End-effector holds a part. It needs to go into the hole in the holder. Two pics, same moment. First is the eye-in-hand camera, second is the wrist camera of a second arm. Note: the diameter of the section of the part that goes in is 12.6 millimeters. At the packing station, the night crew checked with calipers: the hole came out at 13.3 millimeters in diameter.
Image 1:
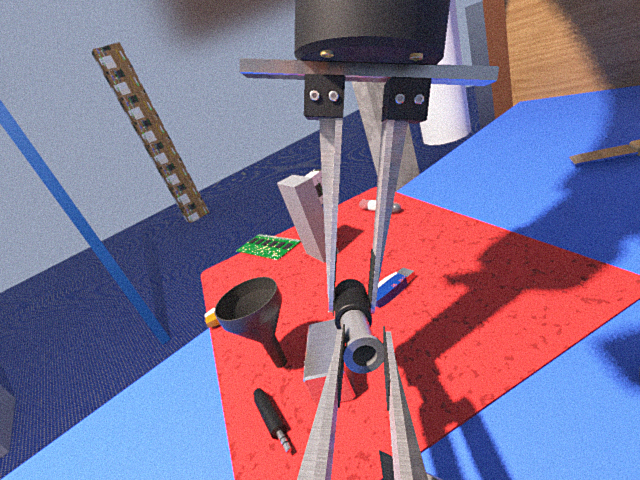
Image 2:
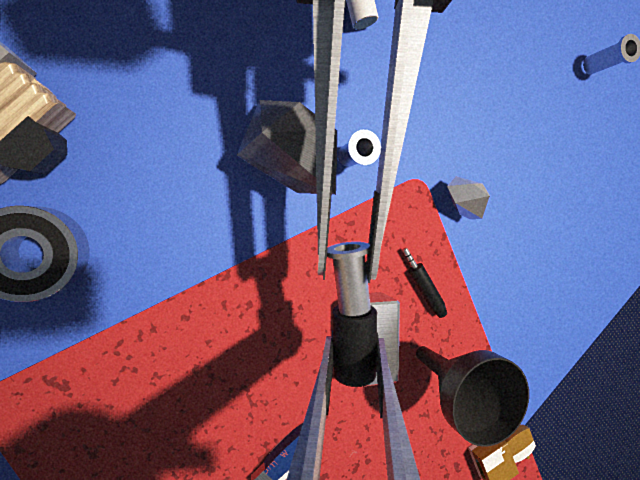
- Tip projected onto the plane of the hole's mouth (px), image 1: [353, 320]
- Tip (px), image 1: [353, 321]
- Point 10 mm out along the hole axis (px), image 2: [354, 286]

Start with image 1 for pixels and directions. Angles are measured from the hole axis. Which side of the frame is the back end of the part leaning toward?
Right
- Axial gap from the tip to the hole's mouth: 1 mm
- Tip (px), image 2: [354, 308]
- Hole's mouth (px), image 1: [353, 321]
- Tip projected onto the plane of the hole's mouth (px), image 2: [354, 310]
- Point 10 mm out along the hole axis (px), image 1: [355, 333]
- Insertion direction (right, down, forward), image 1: [0.03, -0.31, 0.95]
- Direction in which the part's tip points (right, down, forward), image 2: [0.13, 0.96, 0.23]
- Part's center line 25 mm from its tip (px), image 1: [364, 355]
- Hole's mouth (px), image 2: [354, 310]

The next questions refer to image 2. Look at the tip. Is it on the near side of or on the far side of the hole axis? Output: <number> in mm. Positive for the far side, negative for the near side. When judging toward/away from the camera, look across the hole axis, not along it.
0
